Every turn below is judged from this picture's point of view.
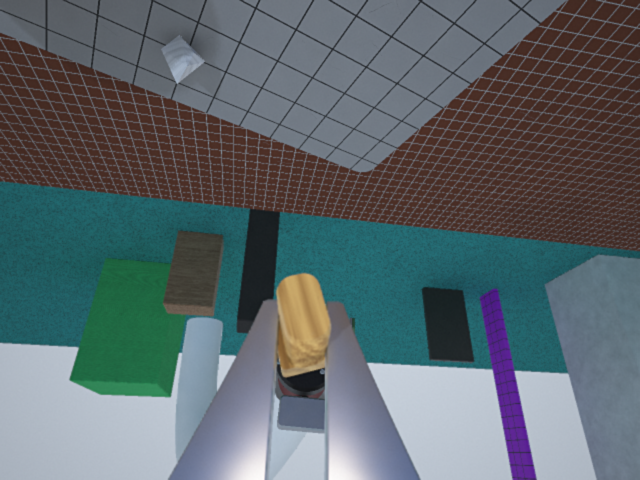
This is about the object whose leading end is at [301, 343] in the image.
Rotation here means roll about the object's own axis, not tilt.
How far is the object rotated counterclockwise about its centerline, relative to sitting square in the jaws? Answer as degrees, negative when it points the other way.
15

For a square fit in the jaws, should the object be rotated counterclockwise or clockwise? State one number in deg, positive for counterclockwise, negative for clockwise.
-15

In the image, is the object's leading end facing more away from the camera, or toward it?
Away
